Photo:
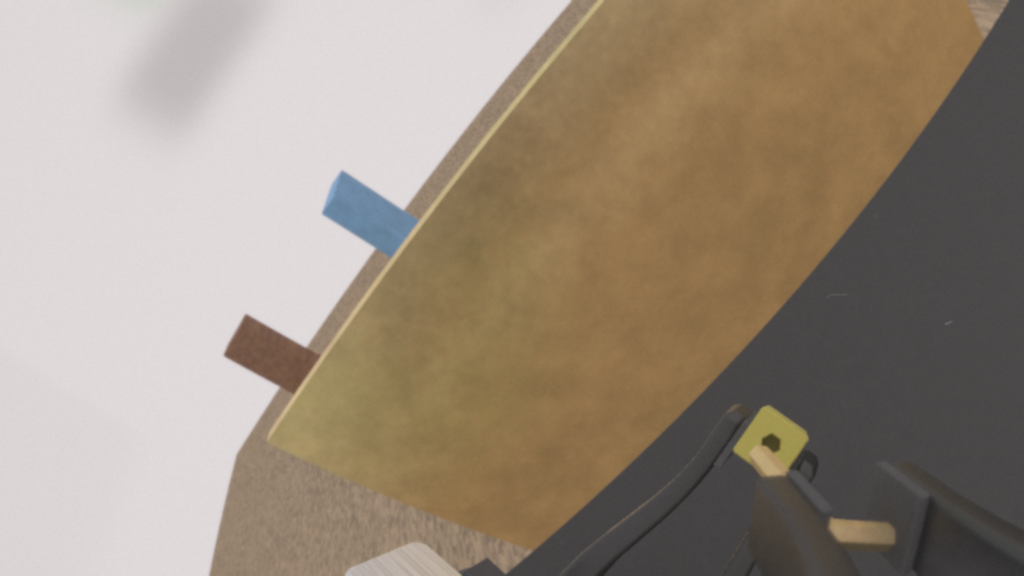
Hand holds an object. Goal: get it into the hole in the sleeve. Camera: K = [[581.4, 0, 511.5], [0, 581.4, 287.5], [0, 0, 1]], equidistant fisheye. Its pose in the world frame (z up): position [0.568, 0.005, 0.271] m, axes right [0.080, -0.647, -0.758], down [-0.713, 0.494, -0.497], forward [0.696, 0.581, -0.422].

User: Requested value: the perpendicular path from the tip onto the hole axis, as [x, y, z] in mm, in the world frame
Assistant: [-0.2, -1.6, -0.7]
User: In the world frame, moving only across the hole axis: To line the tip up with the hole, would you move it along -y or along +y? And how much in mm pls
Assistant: 2 mm -y
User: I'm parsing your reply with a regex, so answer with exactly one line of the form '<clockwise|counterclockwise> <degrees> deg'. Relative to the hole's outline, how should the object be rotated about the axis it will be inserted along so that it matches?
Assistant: clockwise 21.5 deg
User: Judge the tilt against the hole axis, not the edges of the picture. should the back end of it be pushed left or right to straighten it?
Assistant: left
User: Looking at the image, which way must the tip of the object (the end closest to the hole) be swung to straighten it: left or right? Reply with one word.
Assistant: right
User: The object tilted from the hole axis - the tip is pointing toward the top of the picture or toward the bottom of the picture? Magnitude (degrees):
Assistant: 15.9° up
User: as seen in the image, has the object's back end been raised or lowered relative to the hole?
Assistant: it's been lowered.
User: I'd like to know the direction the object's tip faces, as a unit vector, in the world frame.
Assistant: [0.76, 0.47, -0.45]
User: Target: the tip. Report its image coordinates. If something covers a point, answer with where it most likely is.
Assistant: (758, 454)
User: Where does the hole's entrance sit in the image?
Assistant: (770, 444)
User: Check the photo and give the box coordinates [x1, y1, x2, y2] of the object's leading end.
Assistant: [748, 444, 768, 464]
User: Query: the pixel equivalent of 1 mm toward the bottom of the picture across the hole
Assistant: 3.8
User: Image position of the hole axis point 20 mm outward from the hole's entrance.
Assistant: (767, 452)
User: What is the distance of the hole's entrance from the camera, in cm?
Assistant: 15.9 cm
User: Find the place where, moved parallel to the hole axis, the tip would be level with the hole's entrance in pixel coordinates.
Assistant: (764, 445)
